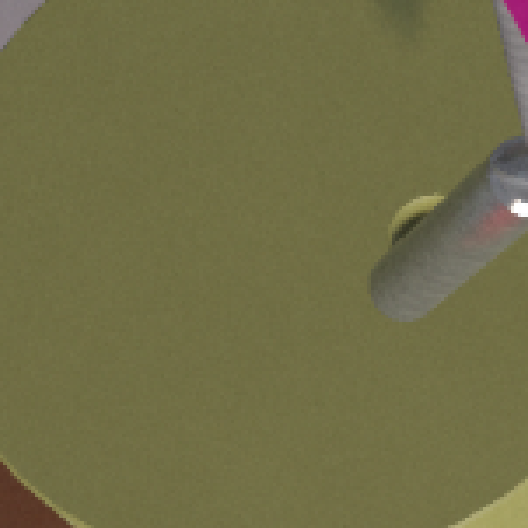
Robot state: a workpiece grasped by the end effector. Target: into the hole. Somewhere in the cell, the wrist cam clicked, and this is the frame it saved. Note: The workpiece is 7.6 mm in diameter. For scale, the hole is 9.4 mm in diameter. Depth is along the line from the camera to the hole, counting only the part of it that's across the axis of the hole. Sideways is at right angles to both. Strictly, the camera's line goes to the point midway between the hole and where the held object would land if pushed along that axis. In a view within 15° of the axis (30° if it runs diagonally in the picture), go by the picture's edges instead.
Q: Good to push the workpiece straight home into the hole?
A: No. Tilt the workpiece's back end 23° left and 15° to the far side, pivoting on its leading end. Move the workpiece 5.2 mm right and 10.2 mm to the far side. Then slide it straight in.
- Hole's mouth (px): (432, 236)
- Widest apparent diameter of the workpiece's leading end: 57 px
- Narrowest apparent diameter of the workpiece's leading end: 53 px
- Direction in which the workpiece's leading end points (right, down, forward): [-0.42, 0.39, 0.82]
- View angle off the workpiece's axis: 24°
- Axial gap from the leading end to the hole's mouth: 13.3 mm
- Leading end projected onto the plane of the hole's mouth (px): (419, 331)
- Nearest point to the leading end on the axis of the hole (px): (414, 188)
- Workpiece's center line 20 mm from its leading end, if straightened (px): (368, 213)
